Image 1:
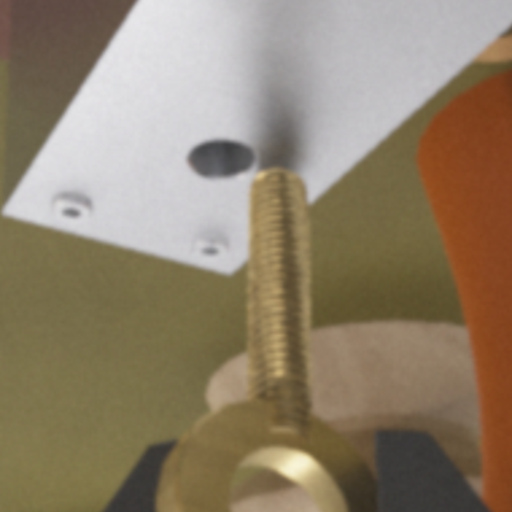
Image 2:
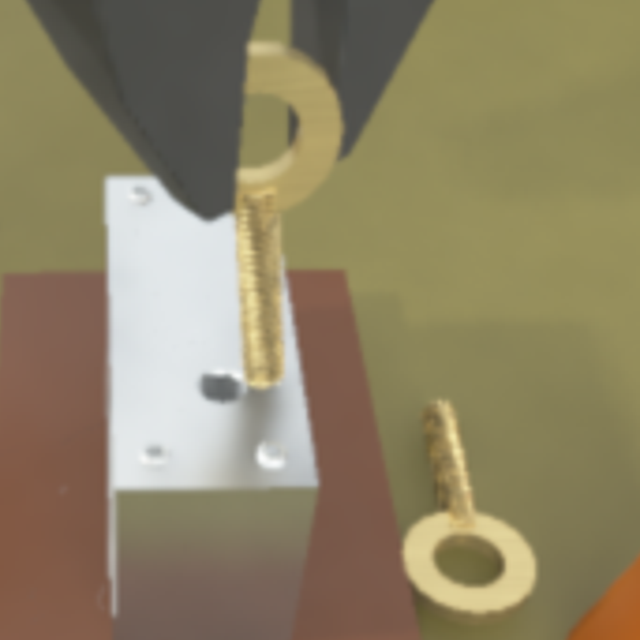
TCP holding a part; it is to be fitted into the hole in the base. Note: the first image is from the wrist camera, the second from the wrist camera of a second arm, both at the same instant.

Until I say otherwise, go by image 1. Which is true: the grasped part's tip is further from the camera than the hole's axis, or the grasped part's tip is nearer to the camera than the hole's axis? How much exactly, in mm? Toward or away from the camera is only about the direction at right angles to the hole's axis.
further, 2.6 mm
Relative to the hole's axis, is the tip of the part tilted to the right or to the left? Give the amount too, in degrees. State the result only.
right, 2°
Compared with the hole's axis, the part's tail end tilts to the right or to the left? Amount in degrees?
left, 2°
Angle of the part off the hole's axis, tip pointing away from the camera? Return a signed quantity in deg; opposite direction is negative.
10
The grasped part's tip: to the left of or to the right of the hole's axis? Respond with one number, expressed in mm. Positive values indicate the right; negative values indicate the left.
5.4
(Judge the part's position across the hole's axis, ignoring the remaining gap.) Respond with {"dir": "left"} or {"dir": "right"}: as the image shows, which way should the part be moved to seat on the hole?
{"dir": "left"}
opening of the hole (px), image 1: [222, 160]
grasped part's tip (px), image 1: [278, 188]
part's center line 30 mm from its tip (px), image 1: [280, 453]
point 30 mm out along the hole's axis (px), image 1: [228, 453]
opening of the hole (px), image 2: [221, 386]
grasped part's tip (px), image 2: [263, 375]
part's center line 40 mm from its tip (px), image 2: [252, 103]
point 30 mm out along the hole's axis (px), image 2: [237, 208]
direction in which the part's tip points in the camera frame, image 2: [0.13, 0.74, 0.66]
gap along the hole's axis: 1.5 mm
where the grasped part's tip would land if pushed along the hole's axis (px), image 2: [262, 383]
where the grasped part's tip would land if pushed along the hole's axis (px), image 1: [277, 175]
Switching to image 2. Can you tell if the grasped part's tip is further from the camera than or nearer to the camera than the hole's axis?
further
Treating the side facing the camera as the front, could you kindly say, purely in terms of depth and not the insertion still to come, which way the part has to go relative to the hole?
Toward the front
